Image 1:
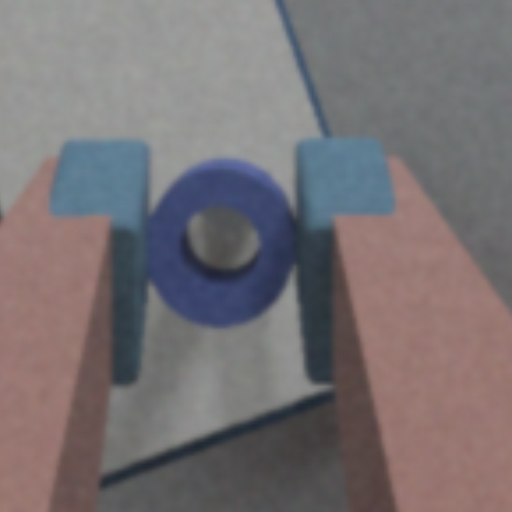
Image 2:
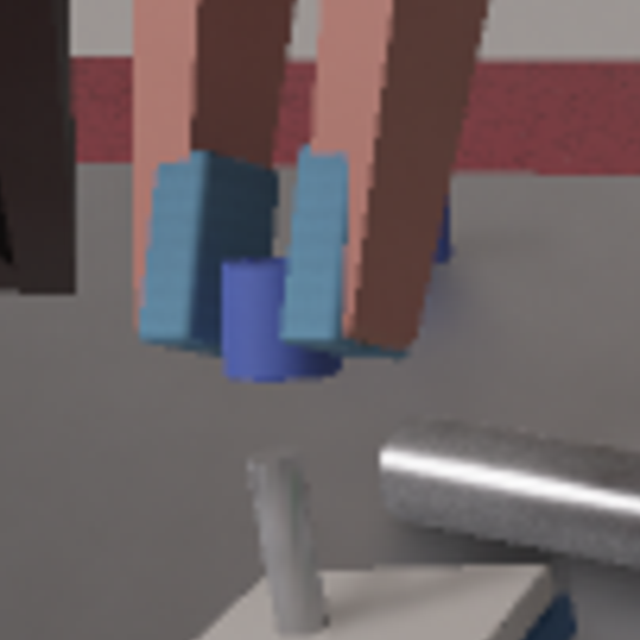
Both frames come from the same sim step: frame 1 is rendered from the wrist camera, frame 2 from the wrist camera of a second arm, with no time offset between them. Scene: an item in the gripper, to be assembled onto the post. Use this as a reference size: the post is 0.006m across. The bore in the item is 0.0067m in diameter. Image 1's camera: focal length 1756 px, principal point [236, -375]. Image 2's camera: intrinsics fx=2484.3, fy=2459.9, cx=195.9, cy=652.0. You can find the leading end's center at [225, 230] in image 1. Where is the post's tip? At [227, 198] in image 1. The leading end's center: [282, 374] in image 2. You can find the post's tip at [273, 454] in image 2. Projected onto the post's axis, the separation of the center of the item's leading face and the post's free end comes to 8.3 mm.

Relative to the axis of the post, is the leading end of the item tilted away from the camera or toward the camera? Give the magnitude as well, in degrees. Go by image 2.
Toward, 6°

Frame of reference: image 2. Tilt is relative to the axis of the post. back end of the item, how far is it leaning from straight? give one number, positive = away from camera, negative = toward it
+6°

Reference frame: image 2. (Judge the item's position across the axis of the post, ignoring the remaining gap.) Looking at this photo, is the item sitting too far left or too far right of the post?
It's sitting too far right.

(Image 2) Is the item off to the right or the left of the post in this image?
The right

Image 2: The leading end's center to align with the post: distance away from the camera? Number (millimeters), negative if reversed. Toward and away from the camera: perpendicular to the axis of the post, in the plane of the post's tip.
-2

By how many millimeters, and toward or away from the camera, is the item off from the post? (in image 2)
2 mm away from the camera.

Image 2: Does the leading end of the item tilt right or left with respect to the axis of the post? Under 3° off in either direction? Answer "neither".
Left

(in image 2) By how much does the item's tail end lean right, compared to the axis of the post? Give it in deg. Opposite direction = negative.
8
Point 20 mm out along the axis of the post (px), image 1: [226, 179]
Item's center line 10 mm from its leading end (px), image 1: [220, 244]
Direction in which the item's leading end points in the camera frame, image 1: [0.03, 0.22, 0.97]
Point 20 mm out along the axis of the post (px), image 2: [243, 278]
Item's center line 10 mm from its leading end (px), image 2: [280, 283]
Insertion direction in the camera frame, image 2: [0.17, 0.93, 0.33]
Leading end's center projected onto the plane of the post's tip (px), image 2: [294, 445]
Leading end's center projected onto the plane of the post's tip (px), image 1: [226, 236]
